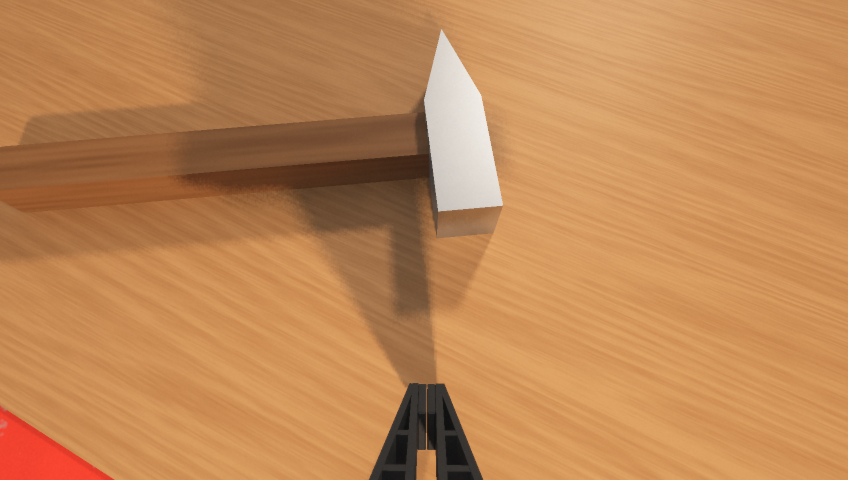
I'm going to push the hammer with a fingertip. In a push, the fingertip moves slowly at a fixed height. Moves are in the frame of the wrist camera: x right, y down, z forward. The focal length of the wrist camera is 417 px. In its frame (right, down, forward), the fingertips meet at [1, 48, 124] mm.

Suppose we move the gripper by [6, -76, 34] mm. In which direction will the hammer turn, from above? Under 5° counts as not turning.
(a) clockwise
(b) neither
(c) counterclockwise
c

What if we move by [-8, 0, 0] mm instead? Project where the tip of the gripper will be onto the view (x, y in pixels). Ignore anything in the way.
[400, 400]
